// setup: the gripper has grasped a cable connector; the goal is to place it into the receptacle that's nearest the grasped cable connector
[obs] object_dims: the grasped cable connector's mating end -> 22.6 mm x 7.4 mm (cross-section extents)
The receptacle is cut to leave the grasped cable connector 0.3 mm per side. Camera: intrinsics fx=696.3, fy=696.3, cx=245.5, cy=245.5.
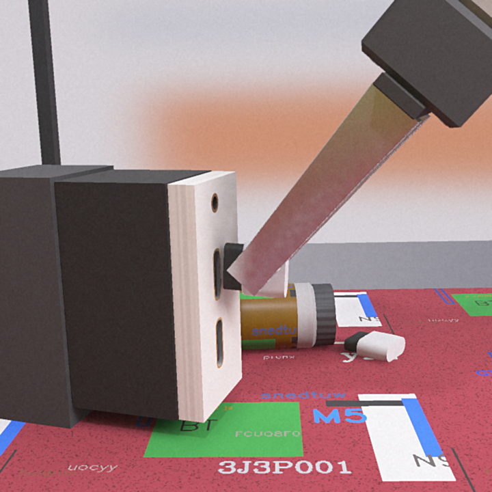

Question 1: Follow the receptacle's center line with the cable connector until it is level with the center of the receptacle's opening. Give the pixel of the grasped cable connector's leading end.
(220, 265)

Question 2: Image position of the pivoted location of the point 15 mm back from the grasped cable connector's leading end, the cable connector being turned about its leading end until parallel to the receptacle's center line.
(254, 267)

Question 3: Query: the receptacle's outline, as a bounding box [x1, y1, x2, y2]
[213, 250, 220, 298]

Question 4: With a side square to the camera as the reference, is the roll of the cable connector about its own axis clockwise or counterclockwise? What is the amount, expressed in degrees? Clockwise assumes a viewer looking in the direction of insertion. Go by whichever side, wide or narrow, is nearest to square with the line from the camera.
Counterclockwise, 15°

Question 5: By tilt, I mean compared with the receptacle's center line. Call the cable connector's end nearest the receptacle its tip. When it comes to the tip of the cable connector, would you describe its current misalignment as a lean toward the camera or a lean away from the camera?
Toward

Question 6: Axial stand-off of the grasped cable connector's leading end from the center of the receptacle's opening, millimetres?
2.1 mm

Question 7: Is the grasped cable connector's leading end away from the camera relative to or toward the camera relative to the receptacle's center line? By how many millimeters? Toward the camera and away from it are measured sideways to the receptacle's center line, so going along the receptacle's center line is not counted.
Away, 4.4 mm

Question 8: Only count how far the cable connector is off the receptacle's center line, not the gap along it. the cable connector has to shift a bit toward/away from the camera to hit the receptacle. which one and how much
toward, 4.4 mm

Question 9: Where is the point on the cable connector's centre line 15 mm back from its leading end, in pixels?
(255, 268)

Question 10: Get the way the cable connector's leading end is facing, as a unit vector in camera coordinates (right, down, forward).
[-0.98, -0.07, 0.19]

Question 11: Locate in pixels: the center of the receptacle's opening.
(217, 274)

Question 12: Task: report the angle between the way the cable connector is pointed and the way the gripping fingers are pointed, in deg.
52°

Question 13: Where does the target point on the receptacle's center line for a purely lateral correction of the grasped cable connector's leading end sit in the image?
(221, 274)

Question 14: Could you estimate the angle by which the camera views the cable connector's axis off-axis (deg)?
78°

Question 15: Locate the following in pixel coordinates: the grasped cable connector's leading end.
(225, 265)

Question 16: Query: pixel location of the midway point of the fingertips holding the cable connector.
(250, 275)

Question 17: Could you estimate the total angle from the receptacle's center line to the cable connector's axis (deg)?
8°

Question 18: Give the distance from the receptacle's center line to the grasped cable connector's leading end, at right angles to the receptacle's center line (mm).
6.1 mm
